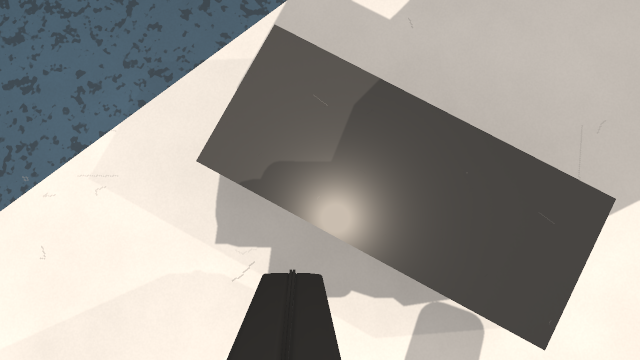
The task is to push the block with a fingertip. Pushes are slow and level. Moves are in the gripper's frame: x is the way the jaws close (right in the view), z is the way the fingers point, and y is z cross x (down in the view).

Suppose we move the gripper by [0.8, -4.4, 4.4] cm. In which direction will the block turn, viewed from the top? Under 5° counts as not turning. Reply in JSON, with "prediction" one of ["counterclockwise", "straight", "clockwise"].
{"prediction": "clockwise"}

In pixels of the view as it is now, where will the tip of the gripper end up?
[321, 93]

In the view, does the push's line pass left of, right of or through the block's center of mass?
Left of it
